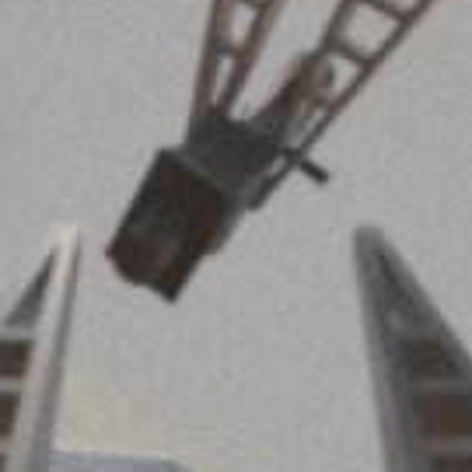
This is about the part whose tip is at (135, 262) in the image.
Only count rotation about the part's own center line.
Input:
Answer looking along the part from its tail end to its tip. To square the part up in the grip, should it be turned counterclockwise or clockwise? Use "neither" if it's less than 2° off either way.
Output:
clockwise
